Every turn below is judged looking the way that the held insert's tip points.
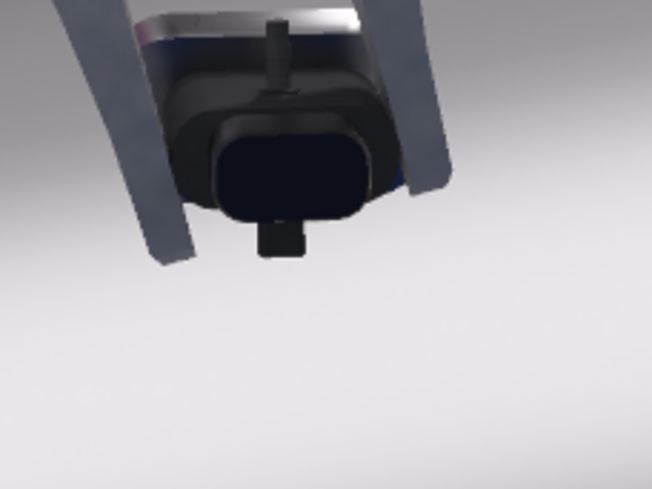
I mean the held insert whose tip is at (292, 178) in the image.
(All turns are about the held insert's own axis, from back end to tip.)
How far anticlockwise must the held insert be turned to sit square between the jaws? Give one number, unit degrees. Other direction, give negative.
-14
